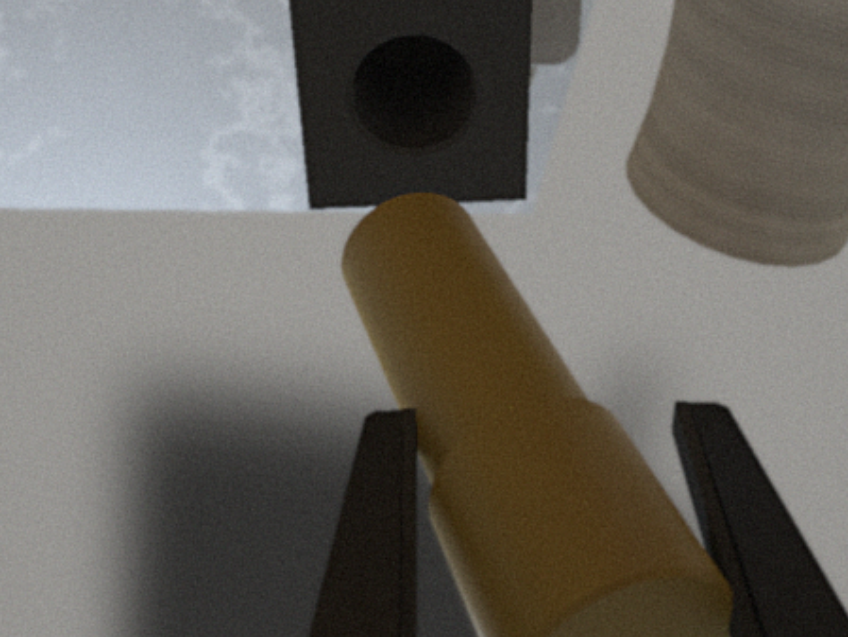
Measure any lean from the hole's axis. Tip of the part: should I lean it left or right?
Right.

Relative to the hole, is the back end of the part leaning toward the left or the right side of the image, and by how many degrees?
Toward the right side, 15 degrees

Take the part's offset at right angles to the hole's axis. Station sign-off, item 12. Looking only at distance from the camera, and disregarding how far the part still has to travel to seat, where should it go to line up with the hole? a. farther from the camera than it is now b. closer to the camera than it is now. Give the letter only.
b

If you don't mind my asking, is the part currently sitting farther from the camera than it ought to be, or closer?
farther

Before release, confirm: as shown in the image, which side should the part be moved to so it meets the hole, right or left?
Right
